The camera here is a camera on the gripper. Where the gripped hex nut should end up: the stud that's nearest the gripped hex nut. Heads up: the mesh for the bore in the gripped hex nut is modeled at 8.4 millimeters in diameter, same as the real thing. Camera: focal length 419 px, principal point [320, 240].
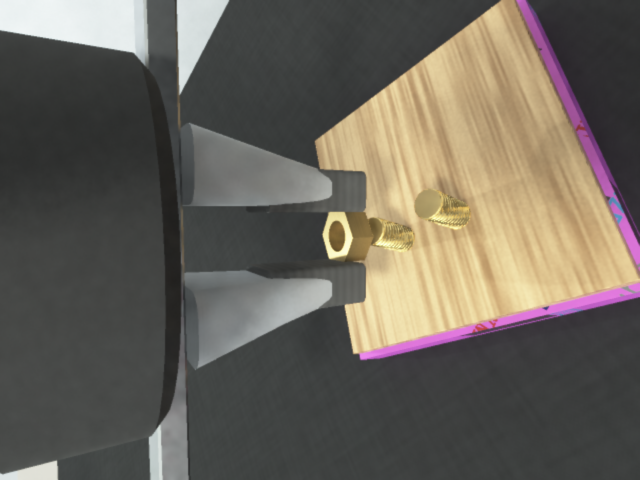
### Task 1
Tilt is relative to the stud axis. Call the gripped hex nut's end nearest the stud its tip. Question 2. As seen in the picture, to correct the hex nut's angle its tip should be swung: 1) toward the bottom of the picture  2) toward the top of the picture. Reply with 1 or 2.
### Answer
1

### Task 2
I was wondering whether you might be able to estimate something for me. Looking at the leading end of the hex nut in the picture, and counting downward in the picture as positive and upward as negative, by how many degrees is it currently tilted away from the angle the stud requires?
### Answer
-13°

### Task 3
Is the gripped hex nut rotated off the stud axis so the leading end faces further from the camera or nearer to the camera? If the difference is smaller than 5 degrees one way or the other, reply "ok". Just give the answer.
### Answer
nearer

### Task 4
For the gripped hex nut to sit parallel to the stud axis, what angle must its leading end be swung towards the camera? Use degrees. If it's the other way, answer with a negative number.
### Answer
-12

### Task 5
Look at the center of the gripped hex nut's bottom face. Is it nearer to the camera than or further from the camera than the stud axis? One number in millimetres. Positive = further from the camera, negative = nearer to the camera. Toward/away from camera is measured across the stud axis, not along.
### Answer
+2.6
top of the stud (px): [371, 230]
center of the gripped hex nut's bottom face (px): [357, 235]
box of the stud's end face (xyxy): [361, 216, 383, 244]
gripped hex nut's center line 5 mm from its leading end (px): [342, 236]
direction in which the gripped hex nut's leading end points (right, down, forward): [0.87, -0.04, 0.50]
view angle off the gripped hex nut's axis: 55 degrees
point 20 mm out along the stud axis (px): [319, 217]
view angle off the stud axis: 40 degrees
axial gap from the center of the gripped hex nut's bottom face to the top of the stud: 2.2 mm
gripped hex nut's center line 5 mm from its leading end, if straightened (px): [345, 232]
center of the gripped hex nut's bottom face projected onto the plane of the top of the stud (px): [363, 236]
